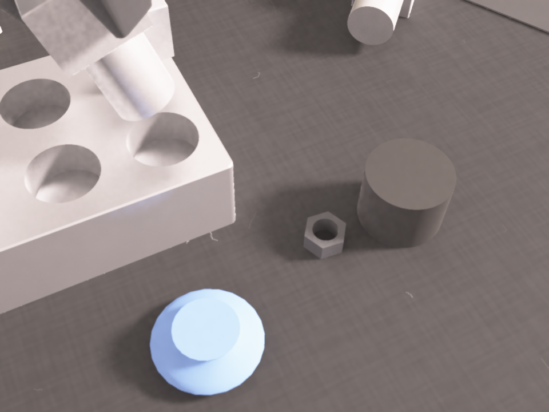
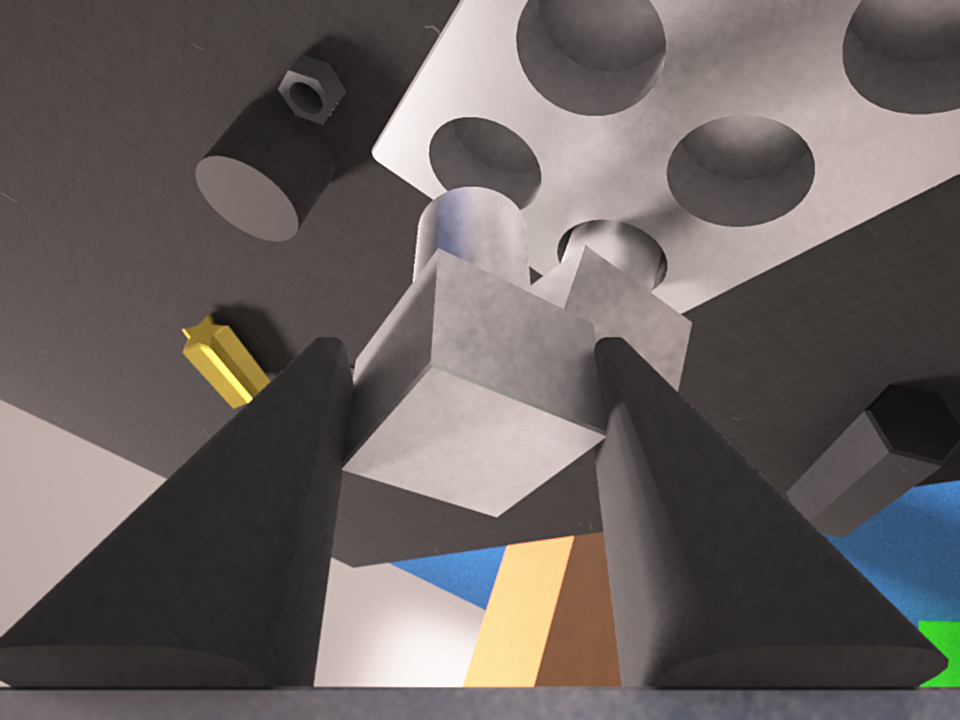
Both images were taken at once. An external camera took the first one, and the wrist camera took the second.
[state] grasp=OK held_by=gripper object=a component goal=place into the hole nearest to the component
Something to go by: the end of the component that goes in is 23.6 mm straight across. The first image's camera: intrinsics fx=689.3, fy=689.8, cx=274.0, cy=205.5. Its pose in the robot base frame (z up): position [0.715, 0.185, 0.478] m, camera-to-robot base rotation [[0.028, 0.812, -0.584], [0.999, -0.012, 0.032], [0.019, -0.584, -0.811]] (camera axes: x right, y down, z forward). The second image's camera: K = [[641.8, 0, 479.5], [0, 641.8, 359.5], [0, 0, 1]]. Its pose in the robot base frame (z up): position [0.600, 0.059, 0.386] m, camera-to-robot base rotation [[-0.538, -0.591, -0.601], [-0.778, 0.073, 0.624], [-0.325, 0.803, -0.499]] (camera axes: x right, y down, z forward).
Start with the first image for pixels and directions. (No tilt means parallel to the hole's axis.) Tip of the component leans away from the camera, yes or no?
No
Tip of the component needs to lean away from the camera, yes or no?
Yes
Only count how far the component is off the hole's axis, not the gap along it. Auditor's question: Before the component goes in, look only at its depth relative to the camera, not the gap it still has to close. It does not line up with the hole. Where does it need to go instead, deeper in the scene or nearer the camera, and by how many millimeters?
Nearer the camera, 3 mm
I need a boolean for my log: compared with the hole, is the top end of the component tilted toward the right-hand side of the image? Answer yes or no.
no
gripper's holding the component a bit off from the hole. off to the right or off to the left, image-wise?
to the left
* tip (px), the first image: (145, 97)
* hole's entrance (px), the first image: (162, 138)
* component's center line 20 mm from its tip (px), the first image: (118, 56)
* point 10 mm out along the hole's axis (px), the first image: (160, 121)
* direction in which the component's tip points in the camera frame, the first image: [0.34, 0.58, 0.74]
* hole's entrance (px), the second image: (484, 168)
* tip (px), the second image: (472, 233)
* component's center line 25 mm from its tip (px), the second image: (471, 313)
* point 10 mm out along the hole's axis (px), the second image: (470, 197)
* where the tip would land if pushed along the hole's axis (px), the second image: (501, 170)
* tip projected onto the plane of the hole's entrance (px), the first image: (152, 135)
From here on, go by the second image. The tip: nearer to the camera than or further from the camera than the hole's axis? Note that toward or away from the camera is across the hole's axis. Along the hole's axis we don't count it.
nearer
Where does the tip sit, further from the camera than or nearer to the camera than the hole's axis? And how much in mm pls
2 mm nearer
